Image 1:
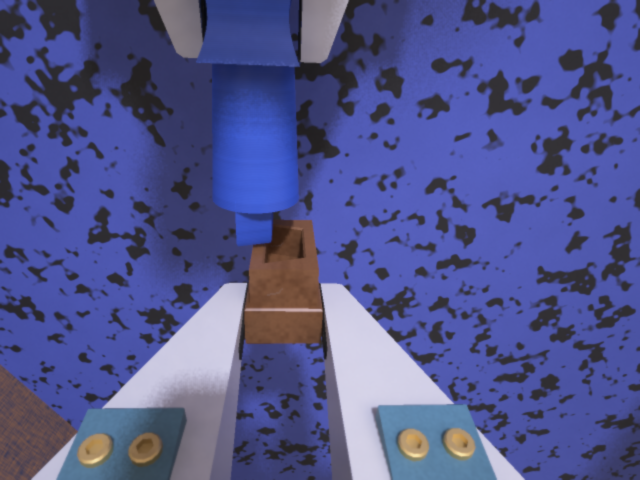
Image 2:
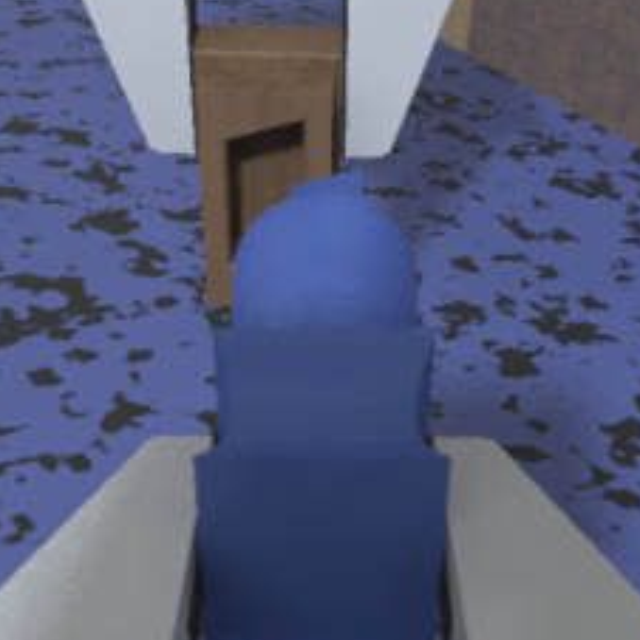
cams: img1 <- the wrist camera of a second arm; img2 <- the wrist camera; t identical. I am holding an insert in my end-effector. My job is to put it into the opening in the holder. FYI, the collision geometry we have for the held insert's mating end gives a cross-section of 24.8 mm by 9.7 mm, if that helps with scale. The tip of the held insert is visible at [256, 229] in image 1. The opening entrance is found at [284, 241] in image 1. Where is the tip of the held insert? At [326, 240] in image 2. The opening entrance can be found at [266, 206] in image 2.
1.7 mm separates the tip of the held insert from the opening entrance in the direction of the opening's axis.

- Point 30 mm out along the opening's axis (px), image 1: [285, 142]
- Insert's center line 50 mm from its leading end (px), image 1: [253, 53]
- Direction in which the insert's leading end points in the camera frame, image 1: [-0.04, 0.90, 0.43]
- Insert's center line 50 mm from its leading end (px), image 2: [323, 462]
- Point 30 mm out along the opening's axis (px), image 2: [255, 320]
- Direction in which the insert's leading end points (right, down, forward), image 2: [-0.06, -0.56, 0.83]
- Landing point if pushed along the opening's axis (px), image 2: [326, 235]
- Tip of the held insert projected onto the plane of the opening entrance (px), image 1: [257, 234]
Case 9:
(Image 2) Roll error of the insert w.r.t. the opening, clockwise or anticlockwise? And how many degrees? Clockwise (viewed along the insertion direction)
0°
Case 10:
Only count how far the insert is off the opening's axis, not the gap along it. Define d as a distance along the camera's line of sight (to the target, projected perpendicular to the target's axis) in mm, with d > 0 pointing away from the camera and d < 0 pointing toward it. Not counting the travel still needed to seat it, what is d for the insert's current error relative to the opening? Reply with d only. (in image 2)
4.1
